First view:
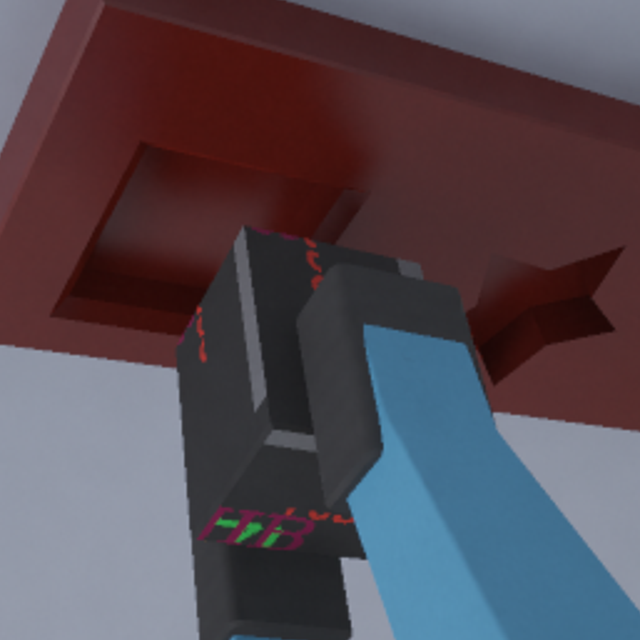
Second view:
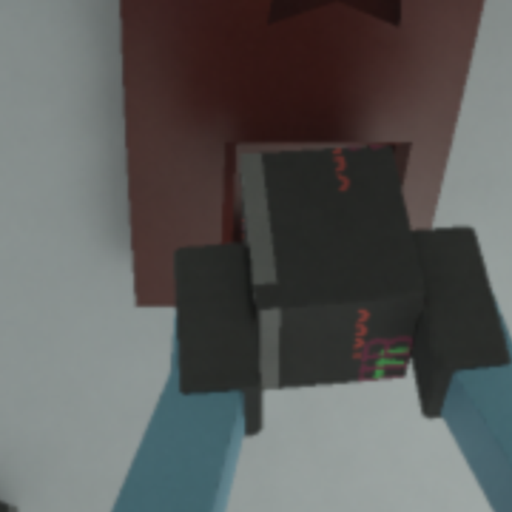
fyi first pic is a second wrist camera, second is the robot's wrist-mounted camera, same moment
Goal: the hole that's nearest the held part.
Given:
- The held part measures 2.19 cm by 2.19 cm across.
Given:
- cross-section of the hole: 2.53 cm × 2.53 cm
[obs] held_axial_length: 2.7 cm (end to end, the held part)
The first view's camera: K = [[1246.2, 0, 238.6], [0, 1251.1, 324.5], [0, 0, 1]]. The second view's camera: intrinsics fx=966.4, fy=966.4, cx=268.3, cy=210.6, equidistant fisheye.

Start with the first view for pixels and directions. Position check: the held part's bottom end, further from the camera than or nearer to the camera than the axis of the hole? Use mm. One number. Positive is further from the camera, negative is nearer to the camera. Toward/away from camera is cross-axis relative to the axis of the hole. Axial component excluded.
+5

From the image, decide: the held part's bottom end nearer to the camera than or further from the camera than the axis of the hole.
Further

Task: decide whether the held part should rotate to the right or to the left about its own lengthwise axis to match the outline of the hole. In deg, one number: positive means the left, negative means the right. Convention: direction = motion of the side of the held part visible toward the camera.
-3.8

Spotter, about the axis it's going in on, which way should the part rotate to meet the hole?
Clockwise

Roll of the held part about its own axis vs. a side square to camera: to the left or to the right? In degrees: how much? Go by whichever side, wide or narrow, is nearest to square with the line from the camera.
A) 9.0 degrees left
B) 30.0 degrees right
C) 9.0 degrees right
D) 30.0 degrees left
B

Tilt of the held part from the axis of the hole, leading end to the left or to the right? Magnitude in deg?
Right, 5.5 degrees

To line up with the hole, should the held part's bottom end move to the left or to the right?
Left

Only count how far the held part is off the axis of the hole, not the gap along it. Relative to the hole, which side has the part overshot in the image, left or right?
Right

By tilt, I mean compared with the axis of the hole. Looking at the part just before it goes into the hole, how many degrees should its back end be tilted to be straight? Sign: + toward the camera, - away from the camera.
-2.0°

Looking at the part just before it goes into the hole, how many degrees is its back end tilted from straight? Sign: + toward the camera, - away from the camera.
+2.0°
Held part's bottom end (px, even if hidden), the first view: [294, 303]
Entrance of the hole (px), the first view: [207, 255]
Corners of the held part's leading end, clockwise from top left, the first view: [245, 225], [413, 262], [335, 370], [180, 343]
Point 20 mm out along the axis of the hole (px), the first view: [240, 390]
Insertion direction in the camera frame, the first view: [-0.19, -0.76, 0.61]
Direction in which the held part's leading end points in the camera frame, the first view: [-0.09, -0.77, 0.64]
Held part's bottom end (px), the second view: [313, 196]
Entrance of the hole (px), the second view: [311, 209]
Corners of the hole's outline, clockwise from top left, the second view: [237, 151], [397, 151], [376, 260], [232, 262]
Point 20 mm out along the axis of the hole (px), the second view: [324, 302]
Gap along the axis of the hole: 7 mm
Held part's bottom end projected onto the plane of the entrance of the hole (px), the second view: [308, 166]
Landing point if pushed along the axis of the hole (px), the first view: [281, 261]
